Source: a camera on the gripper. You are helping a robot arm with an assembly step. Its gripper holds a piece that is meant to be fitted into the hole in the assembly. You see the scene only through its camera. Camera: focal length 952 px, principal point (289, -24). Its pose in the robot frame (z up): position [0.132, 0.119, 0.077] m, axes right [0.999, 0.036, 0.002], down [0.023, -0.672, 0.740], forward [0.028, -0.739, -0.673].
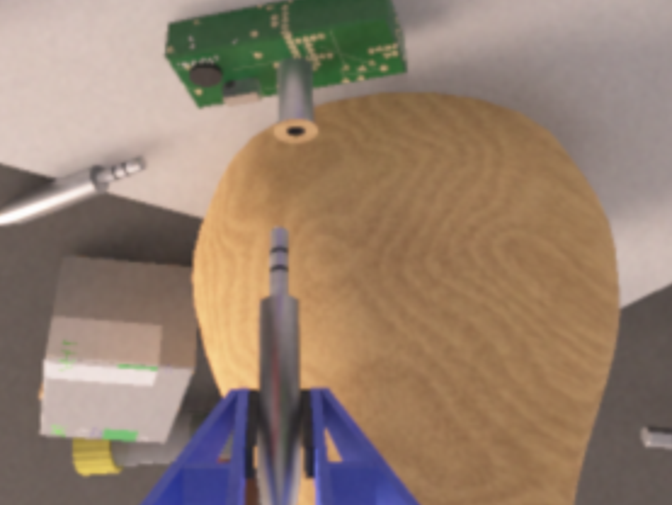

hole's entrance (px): (295, 131)
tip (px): (279, 229)
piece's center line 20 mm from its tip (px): (279, 336)
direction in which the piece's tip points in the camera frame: [-0.01, -0.74, 0.67]
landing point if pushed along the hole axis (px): (279, 155)

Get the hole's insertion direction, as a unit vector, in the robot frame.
[0.00, 0.00, -1.00]

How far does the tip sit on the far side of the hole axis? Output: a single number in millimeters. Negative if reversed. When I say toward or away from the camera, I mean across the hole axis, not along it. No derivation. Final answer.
8.9

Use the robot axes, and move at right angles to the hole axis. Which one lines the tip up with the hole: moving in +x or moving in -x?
+x

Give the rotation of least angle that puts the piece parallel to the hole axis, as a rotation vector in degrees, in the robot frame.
[0, 0, 0]

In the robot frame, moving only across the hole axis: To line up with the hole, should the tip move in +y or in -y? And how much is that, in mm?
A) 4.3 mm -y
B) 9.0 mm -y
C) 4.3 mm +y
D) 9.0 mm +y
D

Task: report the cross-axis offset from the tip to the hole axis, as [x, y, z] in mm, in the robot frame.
[2.8, 9.0, 0.0]

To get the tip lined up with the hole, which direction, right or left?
right

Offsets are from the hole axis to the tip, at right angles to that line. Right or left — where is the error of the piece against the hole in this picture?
Left
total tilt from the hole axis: 1°
